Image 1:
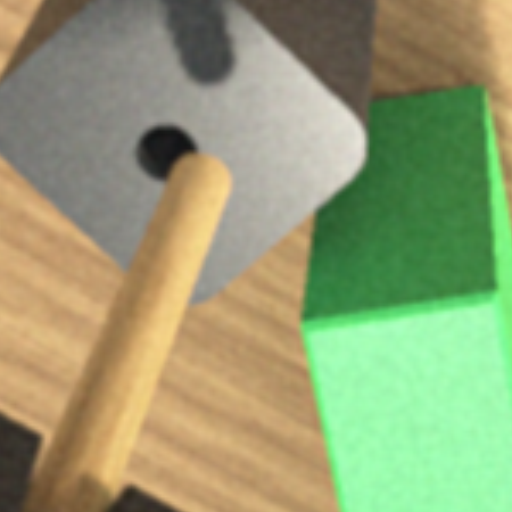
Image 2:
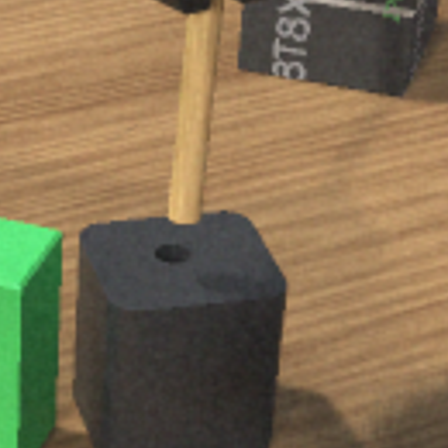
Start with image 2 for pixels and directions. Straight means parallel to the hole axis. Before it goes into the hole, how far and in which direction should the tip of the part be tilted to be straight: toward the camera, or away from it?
5.0° away from the camera
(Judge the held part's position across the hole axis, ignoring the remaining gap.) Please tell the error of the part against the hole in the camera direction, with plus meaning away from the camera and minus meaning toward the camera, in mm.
-5.3 mm
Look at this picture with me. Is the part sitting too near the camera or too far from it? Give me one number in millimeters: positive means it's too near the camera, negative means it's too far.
+5.3 mm
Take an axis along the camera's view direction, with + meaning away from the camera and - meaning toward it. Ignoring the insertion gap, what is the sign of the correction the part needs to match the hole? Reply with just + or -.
+
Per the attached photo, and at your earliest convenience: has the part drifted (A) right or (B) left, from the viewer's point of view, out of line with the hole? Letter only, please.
A
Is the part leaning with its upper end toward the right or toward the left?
Its upper end is leaning toward the right.
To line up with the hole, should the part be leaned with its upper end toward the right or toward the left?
Its upper end should be leaned toward the left.
